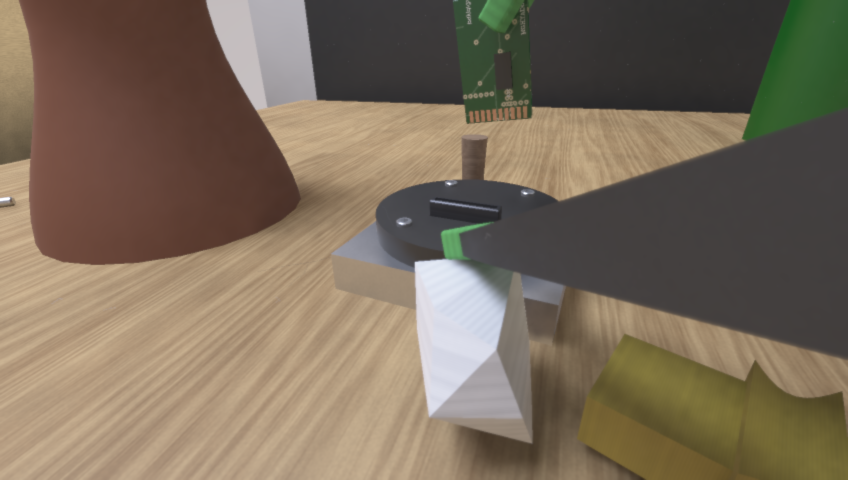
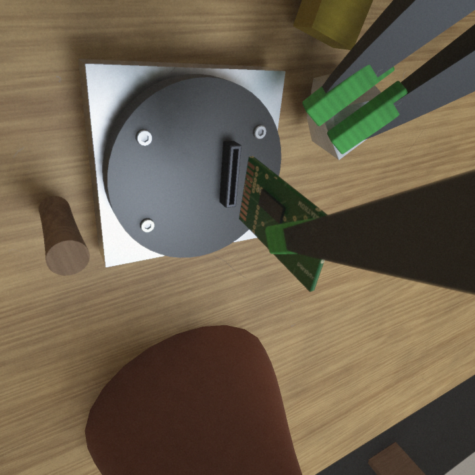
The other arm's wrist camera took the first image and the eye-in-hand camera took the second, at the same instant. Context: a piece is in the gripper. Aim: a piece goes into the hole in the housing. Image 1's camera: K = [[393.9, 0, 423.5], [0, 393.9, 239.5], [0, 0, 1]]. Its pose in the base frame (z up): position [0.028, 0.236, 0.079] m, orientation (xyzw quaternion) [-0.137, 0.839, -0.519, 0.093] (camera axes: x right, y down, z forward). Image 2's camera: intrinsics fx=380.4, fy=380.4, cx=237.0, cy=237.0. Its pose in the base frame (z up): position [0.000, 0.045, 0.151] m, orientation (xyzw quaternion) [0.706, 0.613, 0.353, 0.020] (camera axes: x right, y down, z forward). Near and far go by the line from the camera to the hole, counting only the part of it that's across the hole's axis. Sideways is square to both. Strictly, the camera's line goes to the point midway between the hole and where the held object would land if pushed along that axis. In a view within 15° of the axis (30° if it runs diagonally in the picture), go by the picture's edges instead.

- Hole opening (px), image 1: (465, 202)
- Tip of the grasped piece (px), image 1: (498, 120)
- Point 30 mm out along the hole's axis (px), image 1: (468, 114)
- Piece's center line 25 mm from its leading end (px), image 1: (492, 38)
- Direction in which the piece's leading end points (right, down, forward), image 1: [0.16, 0.88, 0.44]
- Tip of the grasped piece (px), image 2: (245, 188)
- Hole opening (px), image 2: (233, 177)
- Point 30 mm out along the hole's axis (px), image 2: (276, 209)
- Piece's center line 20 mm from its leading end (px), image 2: (282, 223)
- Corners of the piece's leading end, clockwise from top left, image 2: (248, 156), (252, 155), (242, 217), (238, 218)
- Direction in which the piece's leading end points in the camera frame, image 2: [-0.51, -0.56, 0.65]
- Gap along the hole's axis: 27 mm
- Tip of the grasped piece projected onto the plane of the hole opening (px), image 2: (209, 161)
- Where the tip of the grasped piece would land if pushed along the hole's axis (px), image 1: (493, 195)

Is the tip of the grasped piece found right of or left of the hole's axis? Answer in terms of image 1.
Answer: Right

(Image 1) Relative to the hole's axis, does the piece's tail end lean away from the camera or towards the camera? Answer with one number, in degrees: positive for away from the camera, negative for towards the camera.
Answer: -1

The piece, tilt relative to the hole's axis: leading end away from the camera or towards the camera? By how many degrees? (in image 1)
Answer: Away, 1°

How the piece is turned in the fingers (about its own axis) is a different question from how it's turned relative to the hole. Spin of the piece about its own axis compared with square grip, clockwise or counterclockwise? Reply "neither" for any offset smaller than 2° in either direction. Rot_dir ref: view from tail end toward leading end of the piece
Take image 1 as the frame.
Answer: neither

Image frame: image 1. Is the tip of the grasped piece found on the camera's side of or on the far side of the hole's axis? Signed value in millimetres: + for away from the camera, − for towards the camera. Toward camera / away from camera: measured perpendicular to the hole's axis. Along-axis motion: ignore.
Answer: 8

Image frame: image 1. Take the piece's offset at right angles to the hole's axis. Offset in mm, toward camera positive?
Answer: -8 mm

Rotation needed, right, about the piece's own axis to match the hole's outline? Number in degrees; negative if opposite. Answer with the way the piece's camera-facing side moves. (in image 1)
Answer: -1

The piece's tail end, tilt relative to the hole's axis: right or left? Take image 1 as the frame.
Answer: Left

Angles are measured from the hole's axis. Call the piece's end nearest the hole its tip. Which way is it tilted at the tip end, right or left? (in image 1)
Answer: right
